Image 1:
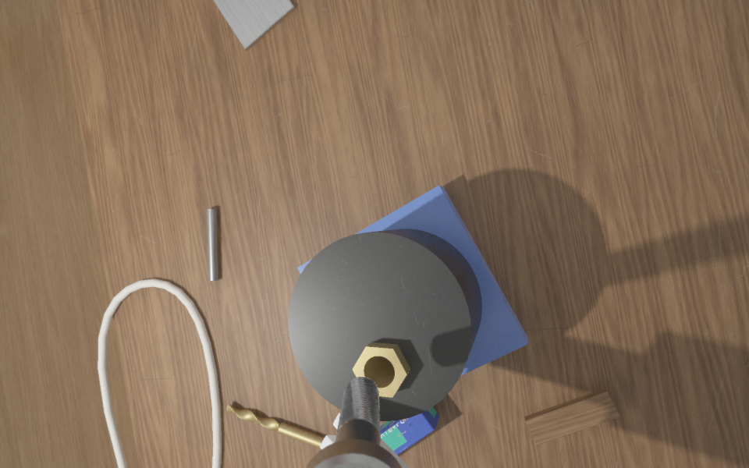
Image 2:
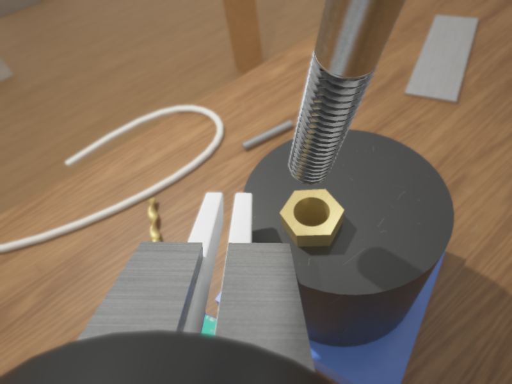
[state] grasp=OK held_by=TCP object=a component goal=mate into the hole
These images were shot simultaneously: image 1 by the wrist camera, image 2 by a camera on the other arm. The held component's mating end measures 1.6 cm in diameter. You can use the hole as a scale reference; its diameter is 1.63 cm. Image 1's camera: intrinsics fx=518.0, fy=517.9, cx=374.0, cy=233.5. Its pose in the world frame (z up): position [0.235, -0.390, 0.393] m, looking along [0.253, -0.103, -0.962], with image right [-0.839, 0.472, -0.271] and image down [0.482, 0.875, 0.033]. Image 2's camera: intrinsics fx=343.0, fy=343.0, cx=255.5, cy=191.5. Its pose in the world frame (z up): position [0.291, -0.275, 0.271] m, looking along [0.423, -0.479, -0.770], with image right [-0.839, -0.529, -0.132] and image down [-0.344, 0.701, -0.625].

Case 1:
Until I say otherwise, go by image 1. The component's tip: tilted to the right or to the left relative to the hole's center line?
Left
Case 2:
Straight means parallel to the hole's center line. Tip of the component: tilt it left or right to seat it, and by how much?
Right by 16°
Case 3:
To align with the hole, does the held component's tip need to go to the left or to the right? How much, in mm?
0 mm
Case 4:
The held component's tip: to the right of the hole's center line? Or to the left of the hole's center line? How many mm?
0 mm
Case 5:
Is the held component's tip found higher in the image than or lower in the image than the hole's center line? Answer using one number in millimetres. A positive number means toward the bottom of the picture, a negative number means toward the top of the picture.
1
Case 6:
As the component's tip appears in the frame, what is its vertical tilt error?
Tip tilted down
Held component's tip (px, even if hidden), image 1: (361, 393)
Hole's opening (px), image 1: (379, 371)
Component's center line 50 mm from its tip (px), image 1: (358, 437)
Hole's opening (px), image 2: (311, 211)
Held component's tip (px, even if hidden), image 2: (308, 167)
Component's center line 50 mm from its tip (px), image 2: (342, 65)
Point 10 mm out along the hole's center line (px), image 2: (311, 197)
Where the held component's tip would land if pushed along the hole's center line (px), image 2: (309, 212)
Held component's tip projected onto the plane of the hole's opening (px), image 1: (379, 374)
